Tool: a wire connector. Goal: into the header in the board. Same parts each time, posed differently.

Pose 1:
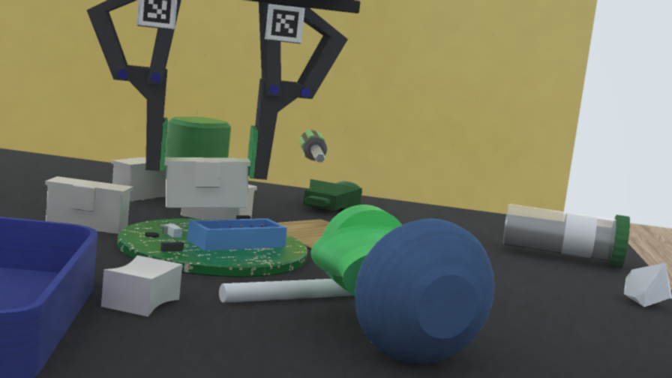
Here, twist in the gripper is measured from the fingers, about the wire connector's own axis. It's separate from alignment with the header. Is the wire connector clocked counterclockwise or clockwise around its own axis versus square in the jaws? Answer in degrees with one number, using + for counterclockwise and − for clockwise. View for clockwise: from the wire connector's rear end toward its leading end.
0
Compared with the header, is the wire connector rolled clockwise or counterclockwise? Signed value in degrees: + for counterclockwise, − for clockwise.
-24

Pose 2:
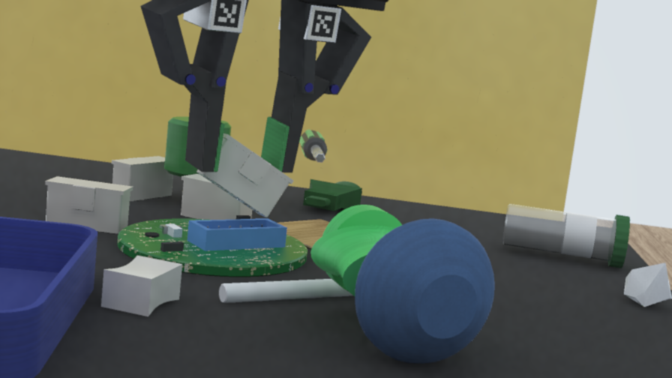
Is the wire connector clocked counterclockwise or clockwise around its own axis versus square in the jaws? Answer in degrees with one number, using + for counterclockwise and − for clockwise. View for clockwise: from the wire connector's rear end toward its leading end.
-15
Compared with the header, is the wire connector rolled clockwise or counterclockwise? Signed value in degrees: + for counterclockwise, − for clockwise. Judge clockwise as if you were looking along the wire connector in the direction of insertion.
-14

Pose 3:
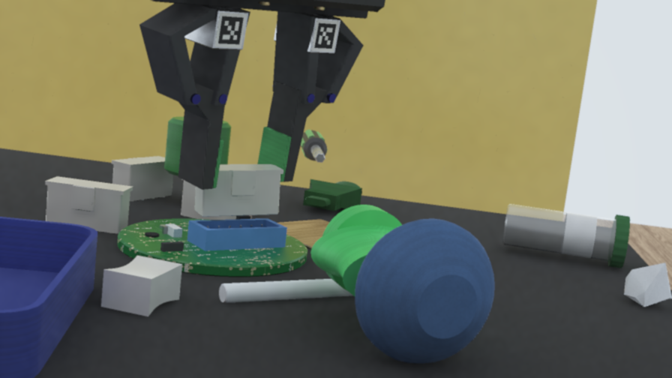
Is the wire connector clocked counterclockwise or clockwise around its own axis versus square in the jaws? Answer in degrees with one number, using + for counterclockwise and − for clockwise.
-22
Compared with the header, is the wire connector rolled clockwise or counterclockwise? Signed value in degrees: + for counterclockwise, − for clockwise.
-10

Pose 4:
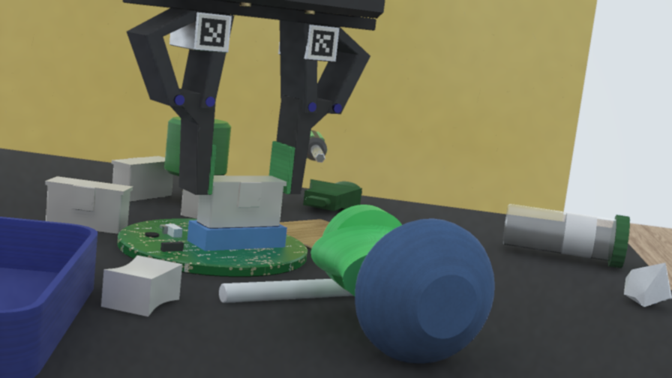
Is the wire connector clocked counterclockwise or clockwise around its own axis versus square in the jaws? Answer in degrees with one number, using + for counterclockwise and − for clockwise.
0
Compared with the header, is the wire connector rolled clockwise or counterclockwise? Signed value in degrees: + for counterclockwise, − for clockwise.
0

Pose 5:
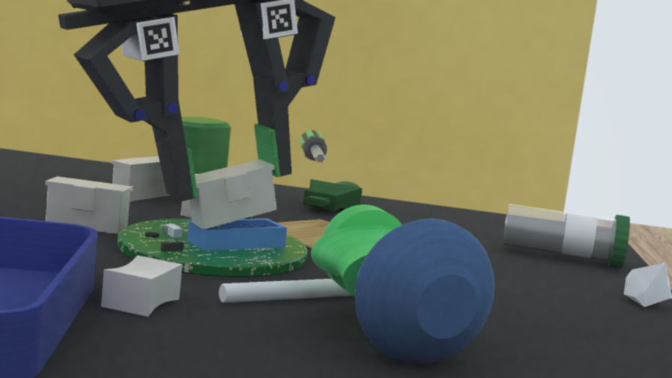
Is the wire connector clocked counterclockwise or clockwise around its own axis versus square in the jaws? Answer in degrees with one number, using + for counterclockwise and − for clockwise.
0
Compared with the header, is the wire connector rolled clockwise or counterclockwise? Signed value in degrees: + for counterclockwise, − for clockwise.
-3

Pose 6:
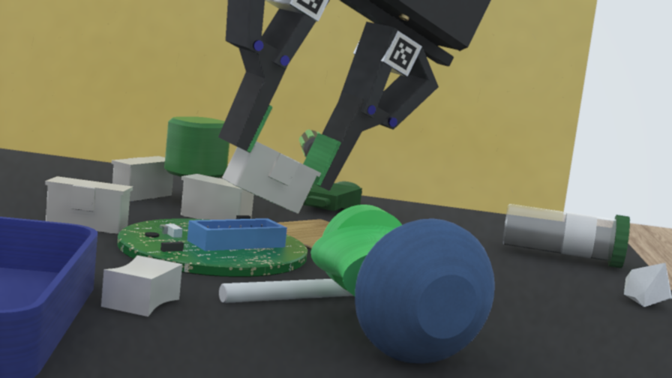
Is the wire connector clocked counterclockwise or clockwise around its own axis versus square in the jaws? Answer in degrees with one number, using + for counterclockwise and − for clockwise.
0
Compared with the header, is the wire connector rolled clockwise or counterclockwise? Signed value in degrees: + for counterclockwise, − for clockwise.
-1
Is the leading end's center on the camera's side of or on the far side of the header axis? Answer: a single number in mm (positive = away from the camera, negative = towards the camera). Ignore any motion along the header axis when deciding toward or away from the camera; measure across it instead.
-13.3

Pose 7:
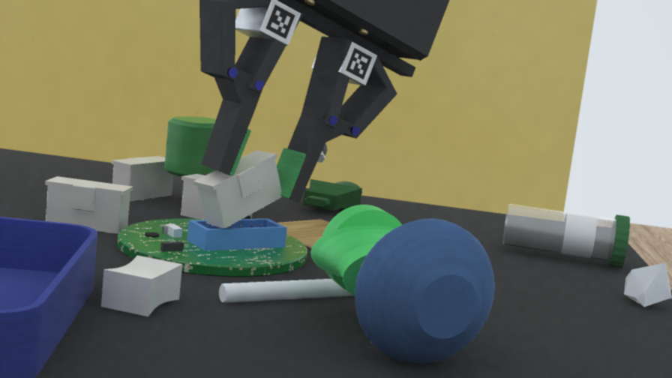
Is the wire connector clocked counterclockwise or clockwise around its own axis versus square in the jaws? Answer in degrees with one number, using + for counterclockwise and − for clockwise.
13
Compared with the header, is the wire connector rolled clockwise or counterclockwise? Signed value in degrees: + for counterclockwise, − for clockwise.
12

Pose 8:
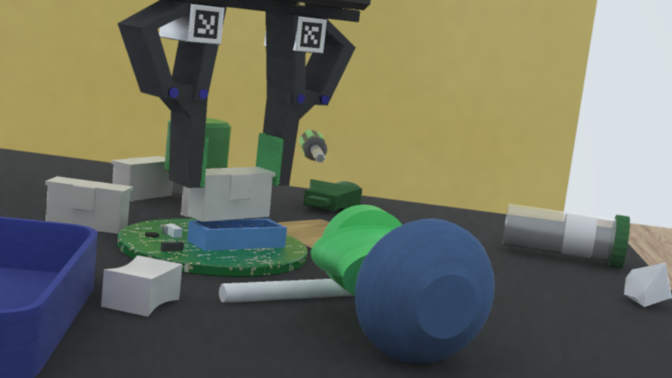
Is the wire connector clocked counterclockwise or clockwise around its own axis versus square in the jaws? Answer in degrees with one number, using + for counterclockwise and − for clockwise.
0
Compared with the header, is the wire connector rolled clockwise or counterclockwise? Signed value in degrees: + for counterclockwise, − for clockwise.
5
